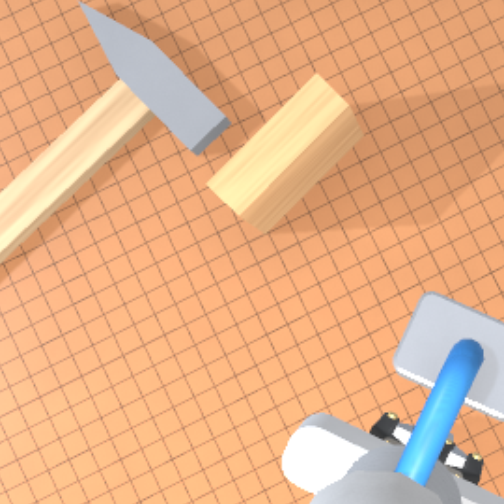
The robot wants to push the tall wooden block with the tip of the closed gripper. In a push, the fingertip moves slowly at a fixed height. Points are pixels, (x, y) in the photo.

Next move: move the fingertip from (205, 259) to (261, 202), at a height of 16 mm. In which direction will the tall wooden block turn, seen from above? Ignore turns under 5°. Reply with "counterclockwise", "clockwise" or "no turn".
no turn
